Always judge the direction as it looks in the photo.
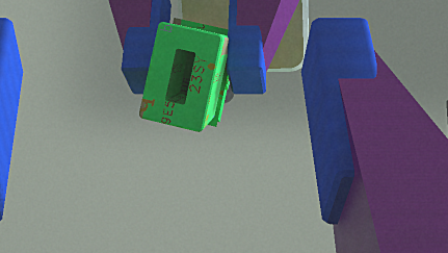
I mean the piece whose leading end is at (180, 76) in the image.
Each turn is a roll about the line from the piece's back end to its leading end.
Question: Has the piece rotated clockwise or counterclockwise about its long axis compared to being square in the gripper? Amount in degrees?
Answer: clockwise, 13.2°
